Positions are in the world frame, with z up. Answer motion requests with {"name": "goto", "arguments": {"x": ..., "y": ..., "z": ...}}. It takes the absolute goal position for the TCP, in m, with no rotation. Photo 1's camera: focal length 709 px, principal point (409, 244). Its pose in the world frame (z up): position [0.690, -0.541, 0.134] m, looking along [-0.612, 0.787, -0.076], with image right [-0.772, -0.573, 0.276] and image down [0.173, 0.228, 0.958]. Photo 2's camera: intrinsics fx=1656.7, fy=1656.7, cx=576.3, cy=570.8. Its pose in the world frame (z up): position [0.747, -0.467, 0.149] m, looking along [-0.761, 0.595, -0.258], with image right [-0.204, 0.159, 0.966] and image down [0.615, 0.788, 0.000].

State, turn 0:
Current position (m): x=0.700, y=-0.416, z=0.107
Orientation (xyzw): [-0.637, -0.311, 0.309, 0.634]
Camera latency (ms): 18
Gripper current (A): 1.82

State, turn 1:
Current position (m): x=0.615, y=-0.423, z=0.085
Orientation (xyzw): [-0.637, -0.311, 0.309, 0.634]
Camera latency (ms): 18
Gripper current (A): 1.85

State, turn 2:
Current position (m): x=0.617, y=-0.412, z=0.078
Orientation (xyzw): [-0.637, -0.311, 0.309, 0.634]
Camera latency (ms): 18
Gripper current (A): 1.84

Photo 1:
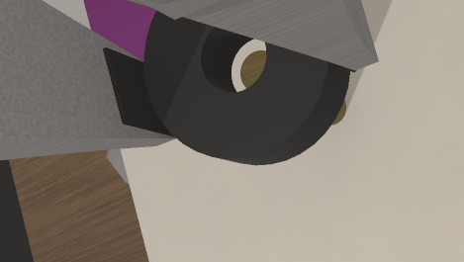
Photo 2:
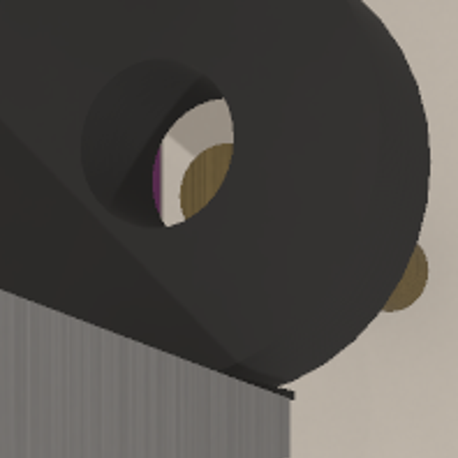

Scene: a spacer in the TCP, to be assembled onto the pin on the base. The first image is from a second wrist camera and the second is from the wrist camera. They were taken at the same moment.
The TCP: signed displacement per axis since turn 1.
x=0.002, y=0.011, z=-0.007
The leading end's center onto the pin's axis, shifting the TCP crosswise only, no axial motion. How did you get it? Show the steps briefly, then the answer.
Now at x=0.617, y=-0.412, z=0.078
Move by x=0.001, y=0.001, z=-0.001
x: 0.617 + 0.001 = 0.618
y: -0.412 + 0.001 = -0.411
z: 0.078 - 0.001 = 0.077
Answer: {"name": "goto", "arguments": {"x": 0.618, "y": -0.411, "z": 0.077}}
